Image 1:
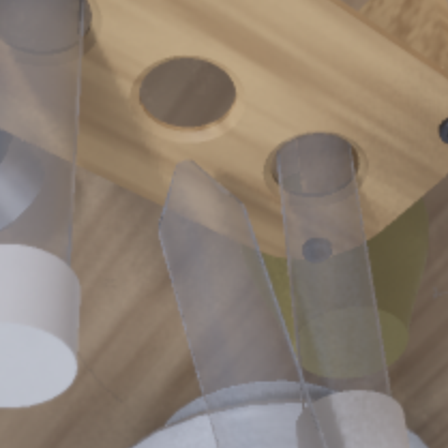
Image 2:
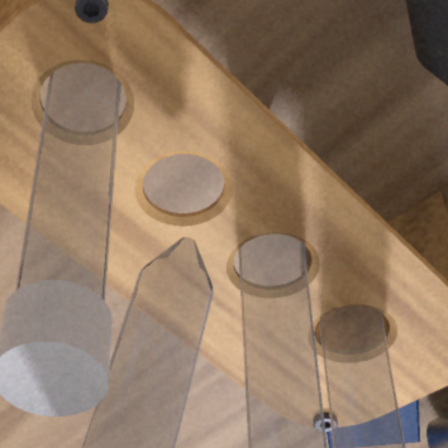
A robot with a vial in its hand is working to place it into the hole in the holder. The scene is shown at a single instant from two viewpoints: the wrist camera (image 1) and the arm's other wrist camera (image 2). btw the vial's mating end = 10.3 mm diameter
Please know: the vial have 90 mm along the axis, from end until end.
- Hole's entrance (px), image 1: [188, 100]
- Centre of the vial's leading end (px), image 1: [185, 167]
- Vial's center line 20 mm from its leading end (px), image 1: [224, 294]
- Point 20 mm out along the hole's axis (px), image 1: [192, 214]
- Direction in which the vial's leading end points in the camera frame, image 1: [-0.32, -0.74, 0.59]
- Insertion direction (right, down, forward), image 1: [-0.14, -0.75, 0.65]
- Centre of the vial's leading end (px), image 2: [187, 244]
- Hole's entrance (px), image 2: [183, 190]
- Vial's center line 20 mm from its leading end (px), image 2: [159, 342]
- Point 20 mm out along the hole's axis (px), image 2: [183, 285]
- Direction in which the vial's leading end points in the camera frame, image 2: [0.27, -0.66, 0.70]
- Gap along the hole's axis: 11.9 mm
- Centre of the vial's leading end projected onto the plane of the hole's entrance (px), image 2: [187, 189]
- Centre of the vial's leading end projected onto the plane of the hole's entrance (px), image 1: [183, 101]
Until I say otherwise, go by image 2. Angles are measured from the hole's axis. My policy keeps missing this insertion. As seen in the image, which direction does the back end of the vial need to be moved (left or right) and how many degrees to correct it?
Right, 10 degrees
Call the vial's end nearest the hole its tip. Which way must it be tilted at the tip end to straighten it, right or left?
left
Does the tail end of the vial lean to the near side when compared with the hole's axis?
Yes
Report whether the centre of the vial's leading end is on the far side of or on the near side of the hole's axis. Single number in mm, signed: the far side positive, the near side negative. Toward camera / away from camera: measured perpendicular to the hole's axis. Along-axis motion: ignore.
-0.1
